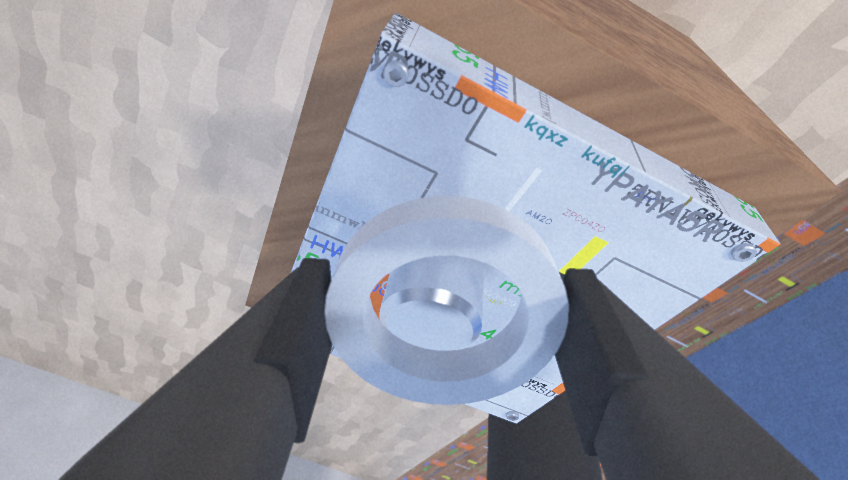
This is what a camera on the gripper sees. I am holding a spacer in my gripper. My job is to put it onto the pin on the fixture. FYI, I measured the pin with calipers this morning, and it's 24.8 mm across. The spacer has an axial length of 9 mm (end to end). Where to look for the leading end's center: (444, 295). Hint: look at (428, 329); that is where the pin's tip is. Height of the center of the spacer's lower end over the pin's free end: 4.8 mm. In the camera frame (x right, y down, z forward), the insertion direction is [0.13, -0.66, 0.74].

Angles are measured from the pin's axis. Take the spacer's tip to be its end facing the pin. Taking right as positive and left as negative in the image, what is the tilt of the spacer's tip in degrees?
-5.1°
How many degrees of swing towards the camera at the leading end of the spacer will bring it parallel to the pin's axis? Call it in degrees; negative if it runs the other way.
11.1
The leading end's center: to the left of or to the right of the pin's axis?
Right
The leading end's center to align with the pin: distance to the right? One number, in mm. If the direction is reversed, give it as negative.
-2.4
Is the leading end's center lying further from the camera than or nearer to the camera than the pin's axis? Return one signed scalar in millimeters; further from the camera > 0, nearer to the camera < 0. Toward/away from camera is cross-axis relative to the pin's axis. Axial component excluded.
-18.2
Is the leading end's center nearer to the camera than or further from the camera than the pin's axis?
Nearer
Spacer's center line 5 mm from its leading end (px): (445, 311)
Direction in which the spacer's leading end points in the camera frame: [0.03, -0.51, 0.86]
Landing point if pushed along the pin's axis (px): (447, 278)
